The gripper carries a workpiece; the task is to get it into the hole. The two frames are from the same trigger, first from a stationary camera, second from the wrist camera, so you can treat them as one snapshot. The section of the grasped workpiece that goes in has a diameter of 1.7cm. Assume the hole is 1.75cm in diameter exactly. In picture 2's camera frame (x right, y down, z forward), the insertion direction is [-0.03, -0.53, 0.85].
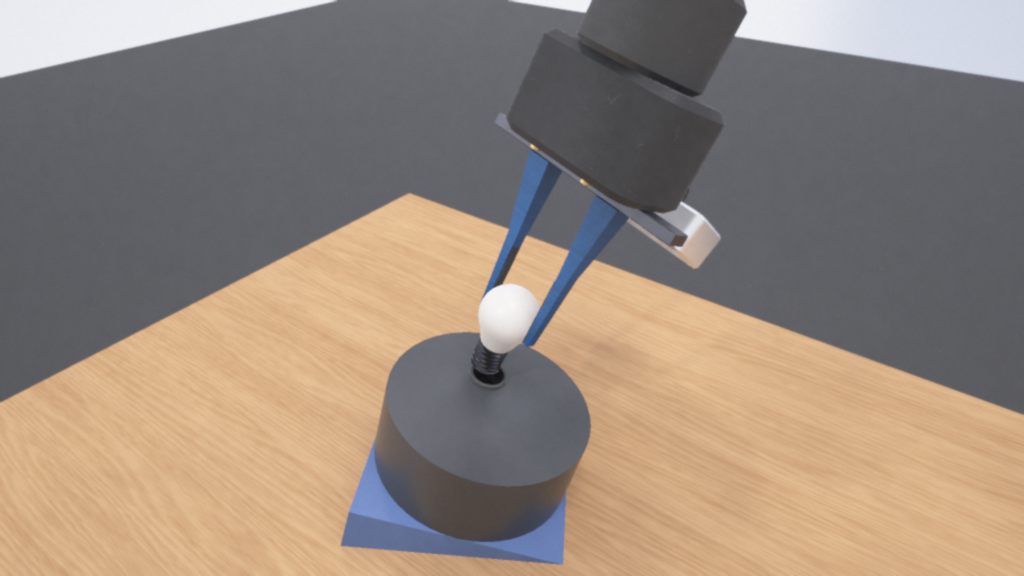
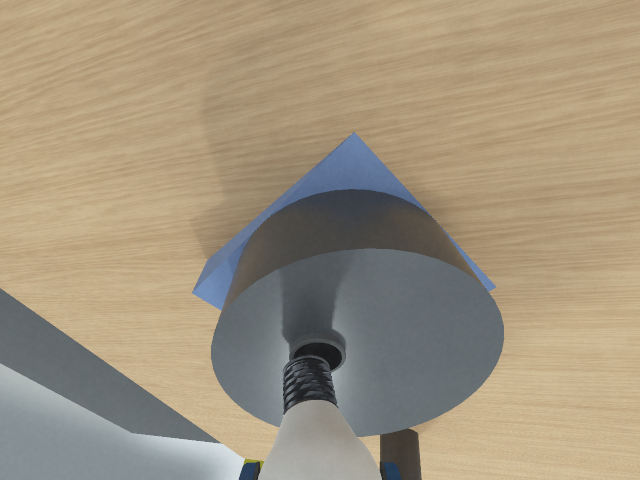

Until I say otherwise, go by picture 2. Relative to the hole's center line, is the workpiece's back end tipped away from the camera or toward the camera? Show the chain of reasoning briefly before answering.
If it were straight, the workpiece would be seen about 55° from end-on
It's seen about 51° from end-on
Its back end leans 55 - 51 = 4° toward the camera, so its leading end points away from the camera
Answer: Toward

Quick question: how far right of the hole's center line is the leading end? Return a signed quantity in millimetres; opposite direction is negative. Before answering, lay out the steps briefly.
Leading end at [306, 370], hole at [317, 358]
Gap along the axis ≈ 3.9 mm
Pushed straight in, it lands at [306, 360]
Its miss has a component of 11.0 px left
Scale that way ≈ 2.8 px/mm
Offset = 11.0 / 2.8 = 3.9 mm
Answer: -3.9

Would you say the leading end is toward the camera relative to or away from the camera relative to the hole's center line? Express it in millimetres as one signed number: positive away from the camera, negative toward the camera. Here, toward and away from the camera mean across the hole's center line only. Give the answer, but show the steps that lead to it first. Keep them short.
Picture 2: leading end at [306, 370], hole at [317, 358]
Picture 1: leading end at [484, 363], hole at [488, 373]
Let g be the gap along the axis, d the offset away from picture 2's camera, and s the offset to the right in picture 2
s ≈ -3.9 mm
In picture 2 it looks 3.6 mm out along the axis: 0.8 g + 0.59 d + 0.01 s = 3.6
In picture 1 it looks 4.3 mm out along the axis: 0.75 g - 0.49 d - 0.44 s = 4.3
Solving: g = 4.0 mm, d = 0.8 mm
Answer: +0.8
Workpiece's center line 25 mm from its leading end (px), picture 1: [501, 330]
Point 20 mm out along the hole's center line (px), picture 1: [497, 345]
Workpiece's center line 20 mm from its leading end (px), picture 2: [312, 428]
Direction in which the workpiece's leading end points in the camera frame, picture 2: [-0.13, -0.46, 0.88]
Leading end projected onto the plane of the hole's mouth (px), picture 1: [483, 369]
